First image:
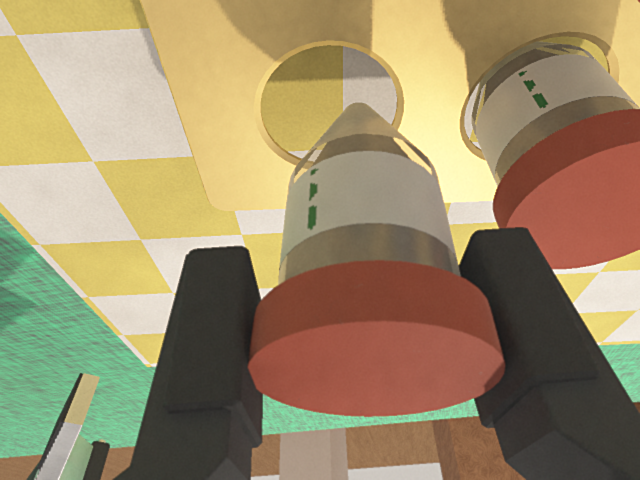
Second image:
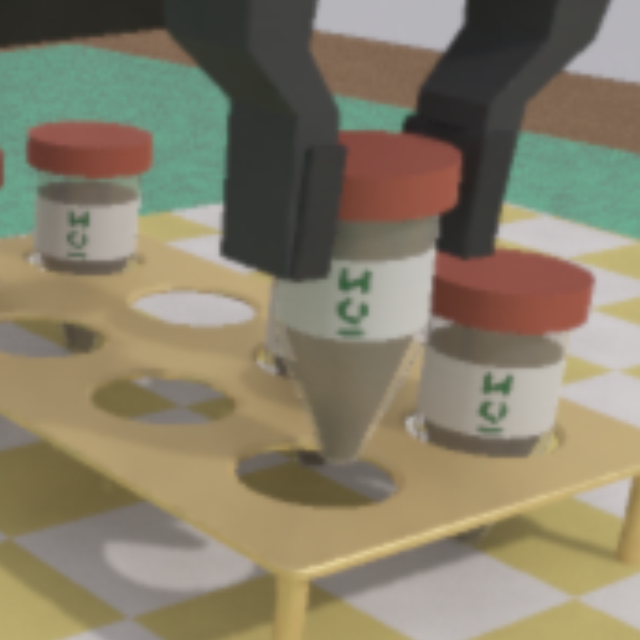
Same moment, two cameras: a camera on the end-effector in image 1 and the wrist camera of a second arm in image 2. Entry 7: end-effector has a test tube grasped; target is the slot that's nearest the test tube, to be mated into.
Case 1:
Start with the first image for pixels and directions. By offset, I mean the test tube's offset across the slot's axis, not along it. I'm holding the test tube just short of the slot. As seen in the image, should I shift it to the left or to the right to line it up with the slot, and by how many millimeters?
To the left, 6.0 mm
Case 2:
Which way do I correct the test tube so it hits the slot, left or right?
left
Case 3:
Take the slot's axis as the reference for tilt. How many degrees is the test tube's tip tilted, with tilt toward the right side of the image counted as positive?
3.1°
